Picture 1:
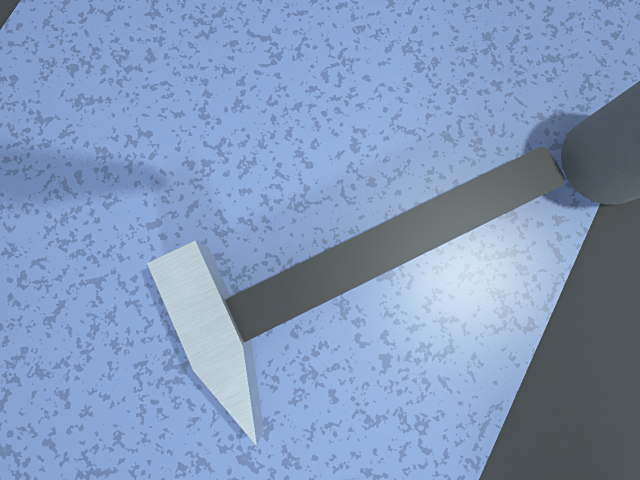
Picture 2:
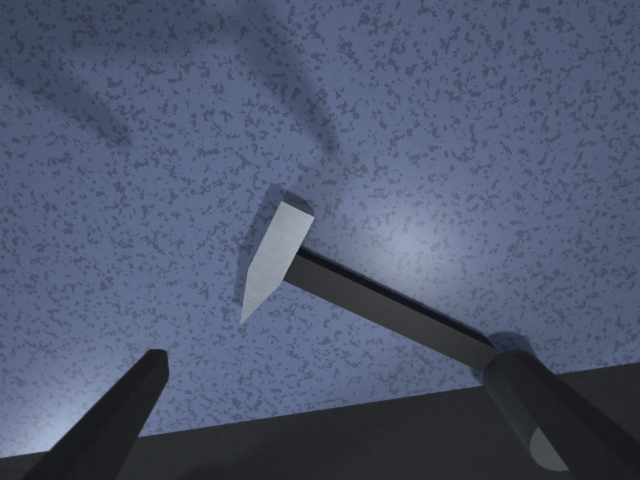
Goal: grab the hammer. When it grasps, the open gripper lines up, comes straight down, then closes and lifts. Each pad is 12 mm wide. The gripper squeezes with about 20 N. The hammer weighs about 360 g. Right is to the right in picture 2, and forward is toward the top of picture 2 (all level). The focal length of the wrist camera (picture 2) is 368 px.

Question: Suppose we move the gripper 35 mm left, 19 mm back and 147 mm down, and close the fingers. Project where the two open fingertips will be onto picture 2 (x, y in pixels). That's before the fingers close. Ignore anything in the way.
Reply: (200, 263) and (351, 266)

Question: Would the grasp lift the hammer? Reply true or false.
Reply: true

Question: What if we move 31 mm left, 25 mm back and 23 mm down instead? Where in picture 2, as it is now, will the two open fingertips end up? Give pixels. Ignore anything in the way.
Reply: (117, 384) and (392, 386)

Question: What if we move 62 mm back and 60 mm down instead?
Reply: (226, 398) and (432, 400)

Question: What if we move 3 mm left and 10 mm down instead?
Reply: (171, 345) and (485, 349)

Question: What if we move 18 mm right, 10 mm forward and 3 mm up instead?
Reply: (221, 337) and (576, 341)
